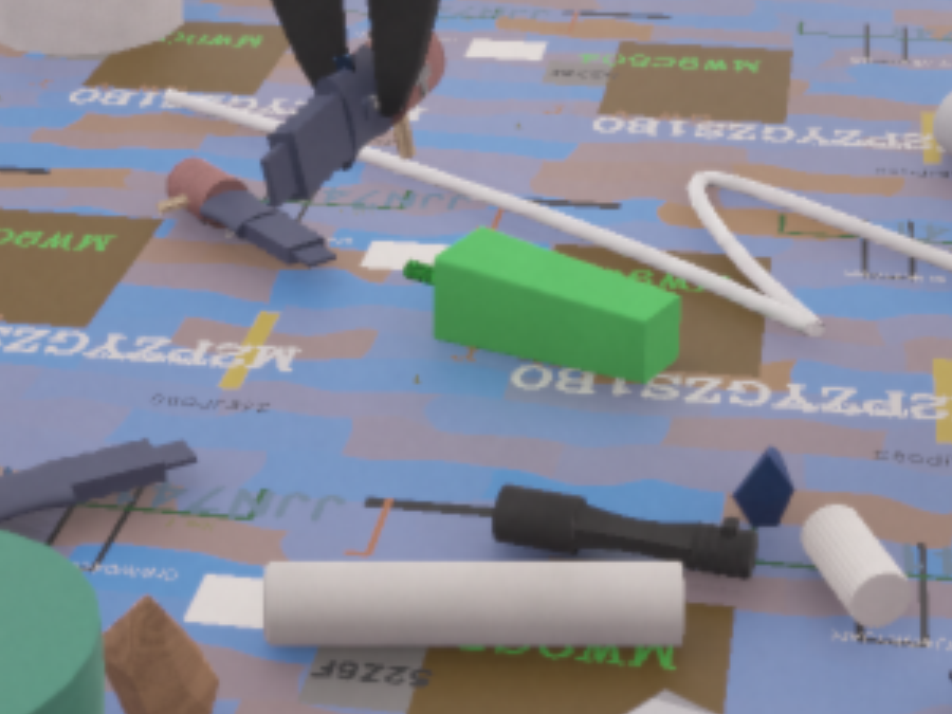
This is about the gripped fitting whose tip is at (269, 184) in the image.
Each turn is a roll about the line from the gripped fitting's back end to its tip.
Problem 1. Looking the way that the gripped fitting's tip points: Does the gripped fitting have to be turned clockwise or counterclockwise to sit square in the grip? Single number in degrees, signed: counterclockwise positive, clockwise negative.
8
